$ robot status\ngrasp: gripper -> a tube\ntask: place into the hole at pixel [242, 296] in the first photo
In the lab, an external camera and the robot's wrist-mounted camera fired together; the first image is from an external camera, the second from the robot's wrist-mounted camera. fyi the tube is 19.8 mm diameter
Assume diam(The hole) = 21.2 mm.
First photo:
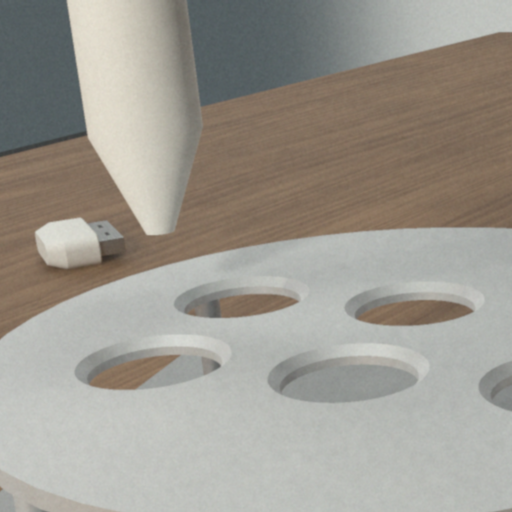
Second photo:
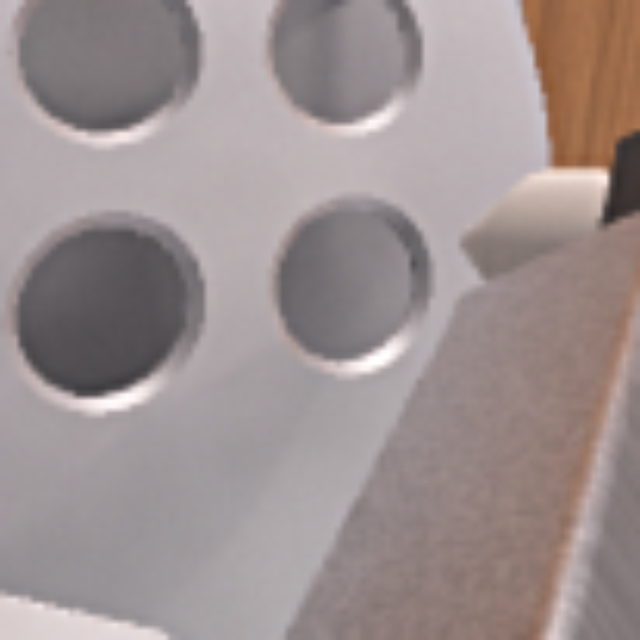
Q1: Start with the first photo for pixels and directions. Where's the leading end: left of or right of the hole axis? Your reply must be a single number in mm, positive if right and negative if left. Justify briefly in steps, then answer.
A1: Leading end at (160, 232), hole at (242, 296)
Gap along the axis ≈ 12.9 mm
Pushed straight in, it lands at (169, 300)
Its miss has a component of 72.1 px left
Scale that way ≈ 5.58 px/mm
Offset = 72.1 / 5.58 = 12.9 mm
Answer: -12.9

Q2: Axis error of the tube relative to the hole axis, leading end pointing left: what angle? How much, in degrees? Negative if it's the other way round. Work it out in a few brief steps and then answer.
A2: Leading end at (160, 232)
30 mm back along its center line: (135, 60)
If it were straight, that would be at (136, 61)
The difference has a component of 1.0 px left
At about 5.97 px/mm, that's 1.0 / 5.97 = 0.2 mm
Its rear end leans asin(0.2 / 30) = 0° that way
Answer: 0

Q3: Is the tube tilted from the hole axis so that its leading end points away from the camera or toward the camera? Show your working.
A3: If it were straight, the tube would be seen about 76° from end-on
It's seen about 82° from end-on
Its rear end leans 82 - 76 = 6° away from the camera, so its leading end points toward the camera
Answer: toward
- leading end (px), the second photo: (475, 242)
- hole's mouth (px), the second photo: (353, 283)
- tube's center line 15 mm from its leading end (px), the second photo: (537, 246)
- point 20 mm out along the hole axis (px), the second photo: (420, 280)
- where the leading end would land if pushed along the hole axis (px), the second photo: (432, 245)

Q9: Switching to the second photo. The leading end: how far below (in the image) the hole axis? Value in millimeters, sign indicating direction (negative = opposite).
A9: -4.6

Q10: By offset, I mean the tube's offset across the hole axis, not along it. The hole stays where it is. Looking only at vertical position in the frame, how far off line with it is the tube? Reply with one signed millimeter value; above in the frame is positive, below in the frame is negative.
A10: +4.6 mm
